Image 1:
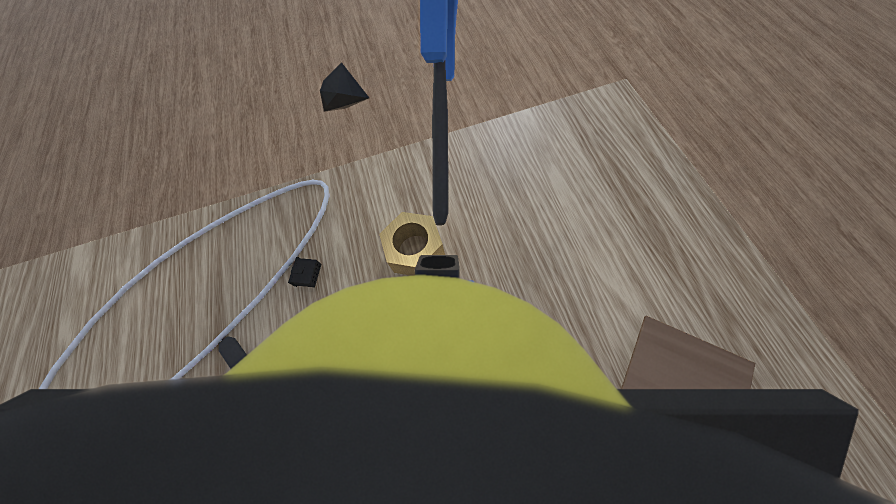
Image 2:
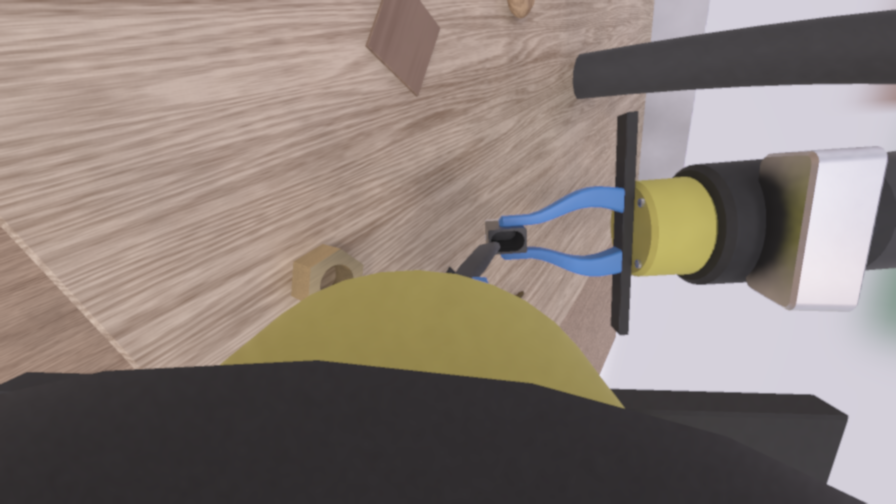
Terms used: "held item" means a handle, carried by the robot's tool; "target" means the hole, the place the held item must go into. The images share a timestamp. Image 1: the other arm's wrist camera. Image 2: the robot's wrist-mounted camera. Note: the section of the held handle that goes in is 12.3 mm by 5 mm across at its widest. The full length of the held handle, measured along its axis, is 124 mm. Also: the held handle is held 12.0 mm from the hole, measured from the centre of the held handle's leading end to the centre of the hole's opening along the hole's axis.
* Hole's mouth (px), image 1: x=438, y=261
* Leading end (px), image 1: x=440, y=224
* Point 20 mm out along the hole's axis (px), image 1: x=437, y=204
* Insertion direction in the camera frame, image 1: [0.00, 0.98, 0.21]
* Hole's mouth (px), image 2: x=507, y=241
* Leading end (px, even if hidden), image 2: x=489, y=246
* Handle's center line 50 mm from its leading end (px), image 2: x=467, y=274
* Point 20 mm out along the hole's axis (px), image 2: x=512, y=249
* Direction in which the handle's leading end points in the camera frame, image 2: [0.30, -0.25, 0.92]
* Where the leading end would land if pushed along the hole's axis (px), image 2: x=488, y=241
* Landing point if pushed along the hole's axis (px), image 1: x=440, y=255

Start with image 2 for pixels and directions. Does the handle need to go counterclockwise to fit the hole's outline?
No

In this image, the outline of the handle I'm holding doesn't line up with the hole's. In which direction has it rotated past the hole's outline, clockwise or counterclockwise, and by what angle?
Counterclockwise, 9°.

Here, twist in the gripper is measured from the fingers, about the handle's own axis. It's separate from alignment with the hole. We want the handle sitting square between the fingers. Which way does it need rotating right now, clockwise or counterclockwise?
It needs rotating clockwise, by 16°.

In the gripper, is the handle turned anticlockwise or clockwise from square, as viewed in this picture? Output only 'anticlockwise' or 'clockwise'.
anticlockwise

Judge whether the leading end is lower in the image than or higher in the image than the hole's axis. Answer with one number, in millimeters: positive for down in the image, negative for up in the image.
0

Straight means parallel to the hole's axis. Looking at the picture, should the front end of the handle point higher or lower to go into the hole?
lower

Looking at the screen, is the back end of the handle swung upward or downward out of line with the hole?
downward

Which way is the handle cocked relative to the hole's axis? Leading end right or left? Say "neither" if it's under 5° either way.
Right

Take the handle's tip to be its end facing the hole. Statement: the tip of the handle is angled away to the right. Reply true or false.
true

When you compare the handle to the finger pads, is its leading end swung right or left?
Right

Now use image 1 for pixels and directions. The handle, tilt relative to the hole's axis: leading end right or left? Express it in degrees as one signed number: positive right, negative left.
0
